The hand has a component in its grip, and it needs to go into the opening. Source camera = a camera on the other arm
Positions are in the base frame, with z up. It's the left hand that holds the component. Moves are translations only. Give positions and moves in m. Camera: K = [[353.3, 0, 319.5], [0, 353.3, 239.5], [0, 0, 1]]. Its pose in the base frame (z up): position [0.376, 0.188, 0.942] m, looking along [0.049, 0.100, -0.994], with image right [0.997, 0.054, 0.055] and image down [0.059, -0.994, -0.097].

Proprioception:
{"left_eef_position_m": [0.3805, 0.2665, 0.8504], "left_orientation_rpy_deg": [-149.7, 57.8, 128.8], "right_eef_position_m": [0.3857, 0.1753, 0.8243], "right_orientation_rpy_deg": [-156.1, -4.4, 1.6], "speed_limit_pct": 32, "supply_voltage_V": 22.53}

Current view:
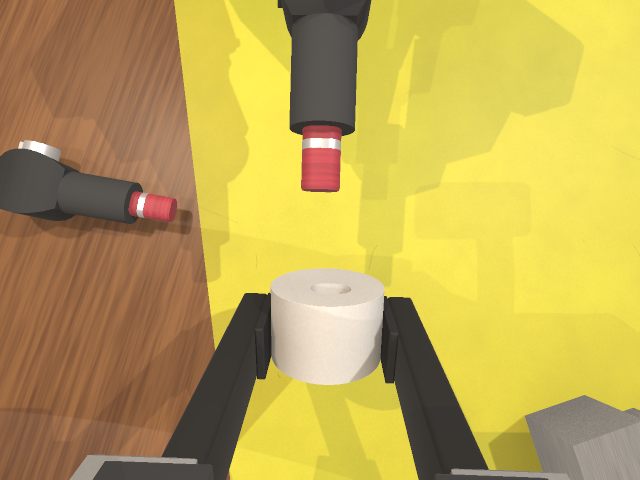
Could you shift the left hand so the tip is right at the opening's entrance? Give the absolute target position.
[0.3853, 0.2394, 0.8445]

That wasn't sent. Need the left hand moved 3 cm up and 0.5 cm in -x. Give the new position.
[0.3755, 0.2665, 0.8804]
